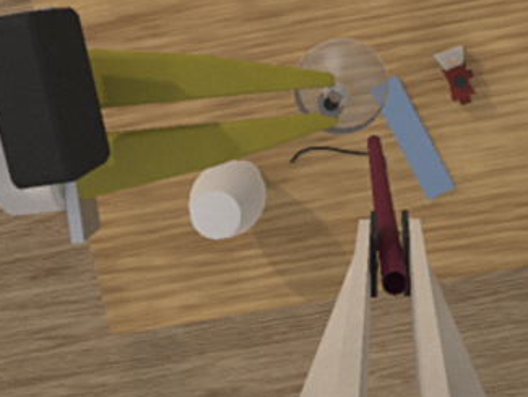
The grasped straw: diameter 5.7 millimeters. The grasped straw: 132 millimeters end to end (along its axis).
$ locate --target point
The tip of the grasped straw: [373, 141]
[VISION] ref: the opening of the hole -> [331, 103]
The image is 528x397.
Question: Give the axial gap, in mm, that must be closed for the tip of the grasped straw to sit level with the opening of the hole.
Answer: Hard to tell from nearly end-on: probably 0 to 25 mm. A side view would settle it.

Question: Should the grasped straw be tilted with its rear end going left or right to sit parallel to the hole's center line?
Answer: Left
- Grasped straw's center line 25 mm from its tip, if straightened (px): [372, 154]

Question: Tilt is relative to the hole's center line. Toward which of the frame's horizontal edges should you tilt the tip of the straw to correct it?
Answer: Toward the bottom edge

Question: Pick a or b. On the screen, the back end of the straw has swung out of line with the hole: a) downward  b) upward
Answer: a
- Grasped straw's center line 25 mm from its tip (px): [376, 157]
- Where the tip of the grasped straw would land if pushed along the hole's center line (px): [374, 134]

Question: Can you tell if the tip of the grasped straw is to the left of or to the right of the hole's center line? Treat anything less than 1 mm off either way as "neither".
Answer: Right

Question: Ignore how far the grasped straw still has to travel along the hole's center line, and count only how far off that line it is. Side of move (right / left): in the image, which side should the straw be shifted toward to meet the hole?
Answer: Left

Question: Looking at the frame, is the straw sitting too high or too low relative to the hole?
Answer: Too low

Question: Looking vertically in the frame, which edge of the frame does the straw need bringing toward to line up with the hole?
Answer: The top edge
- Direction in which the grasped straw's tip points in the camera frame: [-0.06, -0.14, 0.99]
